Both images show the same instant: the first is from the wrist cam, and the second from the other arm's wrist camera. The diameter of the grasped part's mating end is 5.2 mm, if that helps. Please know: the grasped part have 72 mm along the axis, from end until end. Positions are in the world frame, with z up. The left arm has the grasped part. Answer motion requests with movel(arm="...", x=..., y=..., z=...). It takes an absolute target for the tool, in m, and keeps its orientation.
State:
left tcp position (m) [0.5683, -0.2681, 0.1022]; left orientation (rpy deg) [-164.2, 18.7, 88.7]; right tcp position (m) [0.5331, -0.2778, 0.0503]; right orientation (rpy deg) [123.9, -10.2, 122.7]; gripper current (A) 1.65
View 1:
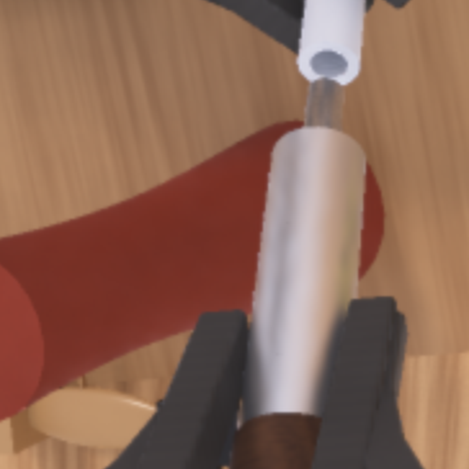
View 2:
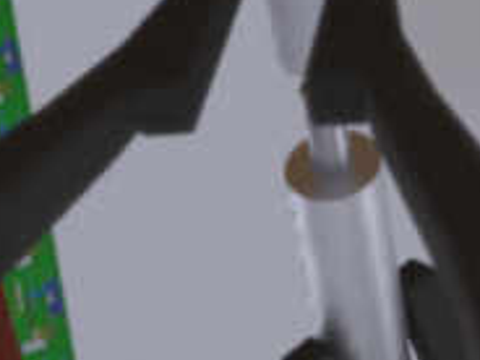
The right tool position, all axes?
[0.5331, -0.2778, 0.0503]

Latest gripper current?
1.65 A
